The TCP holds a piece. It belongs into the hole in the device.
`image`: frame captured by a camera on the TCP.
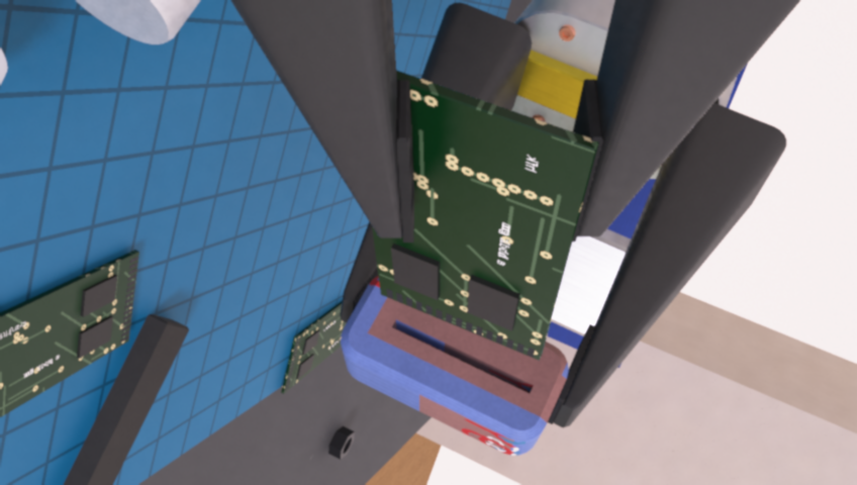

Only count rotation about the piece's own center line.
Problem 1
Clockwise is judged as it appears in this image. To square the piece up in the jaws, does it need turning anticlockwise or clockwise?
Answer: Anticlockwise
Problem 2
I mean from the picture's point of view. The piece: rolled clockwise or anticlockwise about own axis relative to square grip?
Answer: Clockwise
